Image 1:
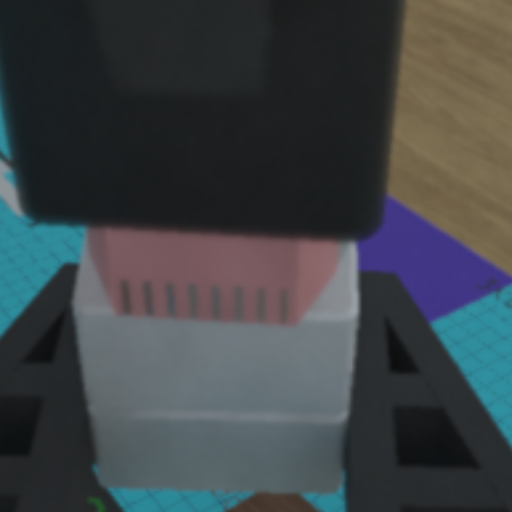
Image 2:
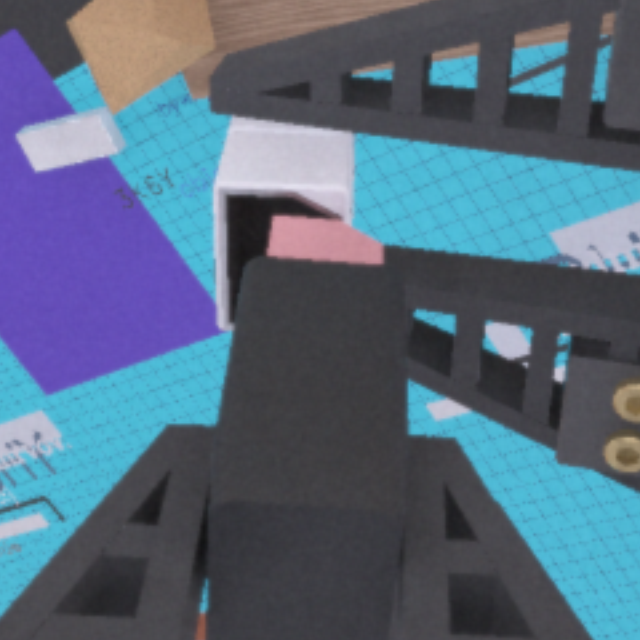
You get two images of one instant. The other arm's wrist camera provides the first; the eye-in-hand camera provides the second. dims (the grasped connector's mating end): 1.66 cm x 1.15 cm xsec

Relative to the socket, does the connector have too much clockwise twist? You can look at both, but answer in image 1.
Yes.
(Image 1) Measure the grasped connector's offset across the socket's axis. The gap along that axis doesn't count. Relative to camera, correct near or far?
Far
